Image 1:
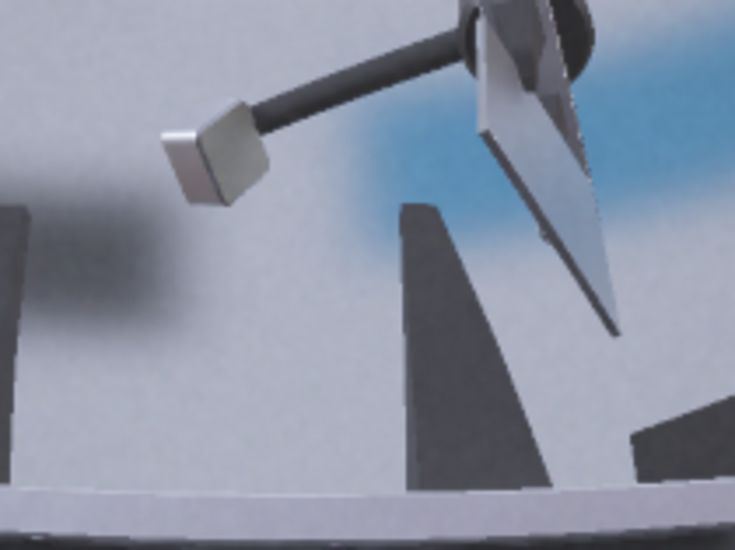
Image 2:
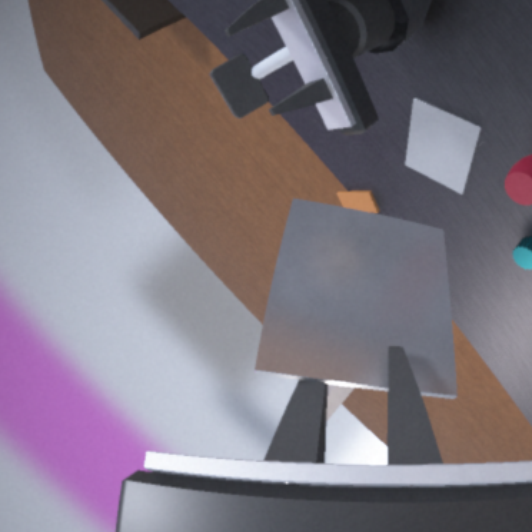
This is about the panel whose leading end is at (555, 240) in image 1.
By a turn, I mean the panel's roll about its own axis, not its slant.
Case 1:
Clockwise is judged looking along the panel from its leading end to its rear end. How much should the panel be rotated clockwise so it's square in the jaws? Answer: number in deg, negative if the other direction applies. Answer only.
17.4
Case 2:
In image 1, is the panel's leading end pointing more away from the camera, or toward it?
toward
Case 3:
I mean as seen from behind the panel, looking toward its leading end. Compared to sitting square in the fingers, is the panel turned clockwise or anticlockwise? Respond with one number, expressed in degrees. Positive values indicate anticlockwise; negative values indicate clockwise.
-17.4
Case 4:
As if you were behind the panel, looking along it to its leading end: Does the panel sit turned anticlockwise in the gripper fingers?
no
